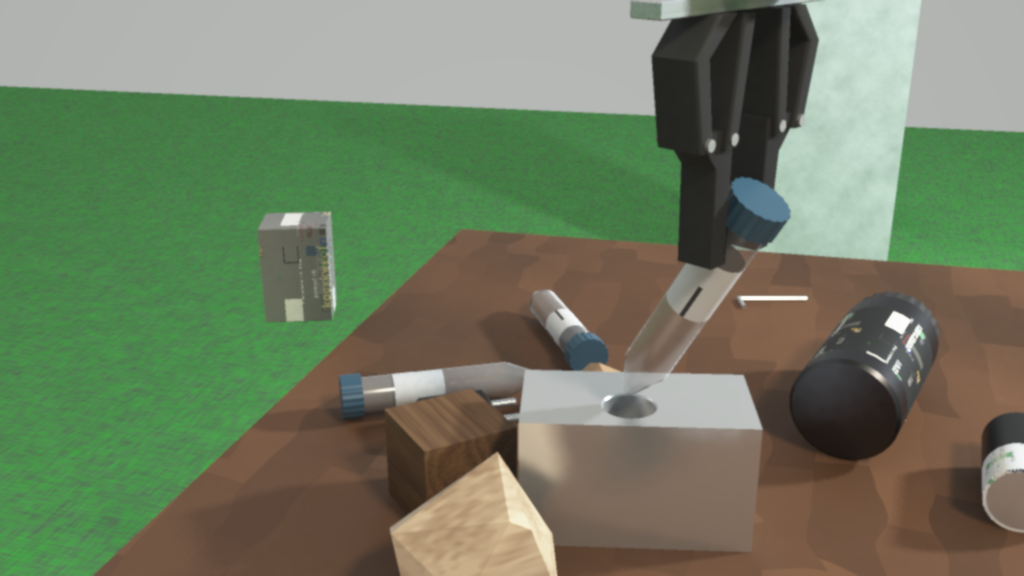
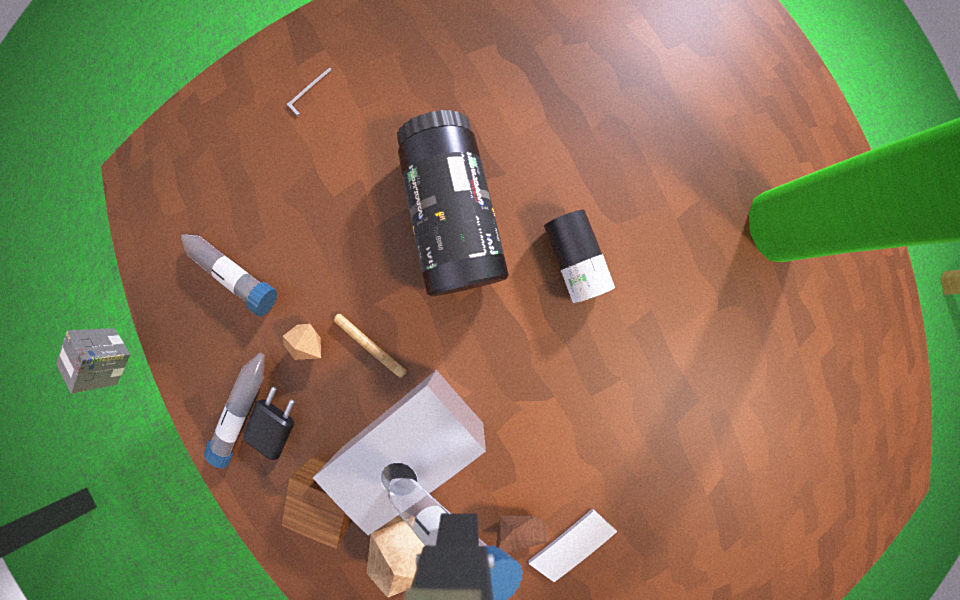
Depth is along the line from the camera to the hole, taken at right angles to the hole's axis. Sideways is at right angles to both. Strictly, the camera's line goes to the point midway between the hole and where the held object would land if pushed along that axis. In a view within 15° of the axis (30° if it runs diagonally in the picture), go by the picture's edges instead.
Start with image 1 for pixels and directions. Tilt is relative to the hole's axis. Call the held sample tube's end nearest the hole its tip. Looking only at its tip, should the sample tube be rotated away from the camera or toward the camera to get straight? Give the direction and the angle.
Toward the camera, 18°
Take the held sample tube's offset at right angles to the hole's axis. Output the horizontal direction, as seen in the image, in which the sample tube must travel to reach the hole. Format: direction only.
right
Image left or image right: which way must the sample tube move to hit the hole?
Image right
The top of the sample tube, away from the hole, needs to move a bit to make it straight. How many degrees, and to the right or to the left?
24° to the left
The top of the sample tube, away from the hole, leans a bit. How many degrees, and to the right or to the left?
24° to the right
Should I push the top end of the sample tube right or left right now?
Left
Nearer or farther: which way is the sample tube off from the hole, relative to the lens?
Farther
